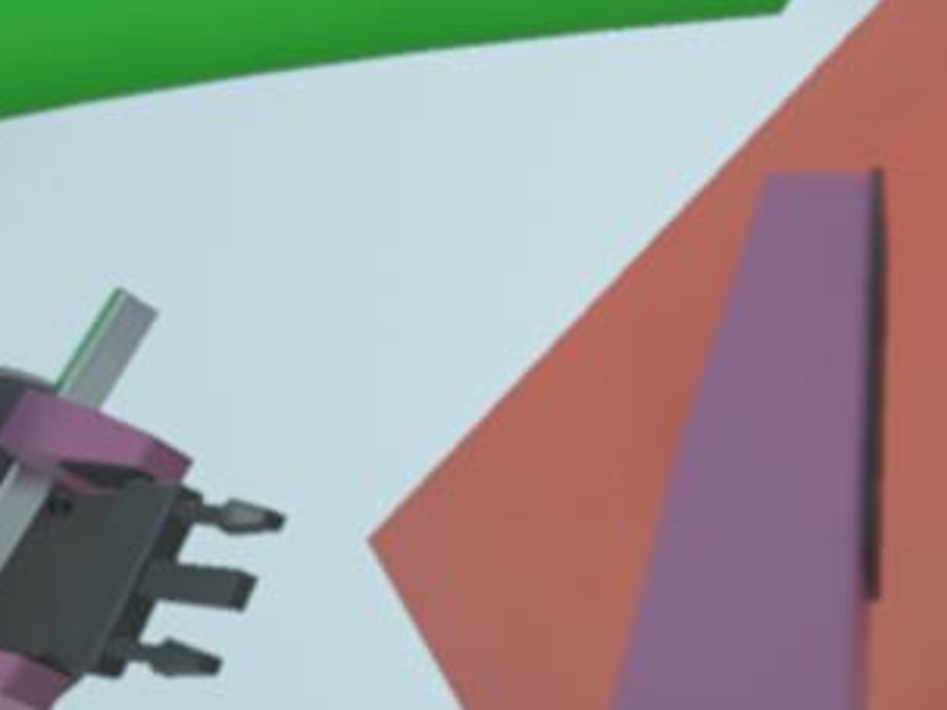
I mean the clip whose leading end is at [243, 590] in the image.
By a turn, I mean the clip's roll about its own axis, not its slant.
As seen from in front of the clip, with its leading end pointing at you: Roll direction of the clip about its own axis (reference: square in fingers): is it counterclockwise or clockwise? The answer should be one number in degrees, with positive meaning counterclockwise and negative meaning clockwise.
+4.6

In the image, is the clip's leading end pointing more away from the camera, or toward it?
Toward

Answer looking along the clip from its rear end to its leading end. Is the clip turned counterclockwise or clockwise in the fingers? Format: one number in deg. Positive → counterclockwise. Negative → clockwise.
-4.6

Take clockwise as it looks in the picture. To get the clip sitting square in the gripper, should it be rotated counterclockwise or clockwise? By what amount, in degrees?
4.6 deg clockwise
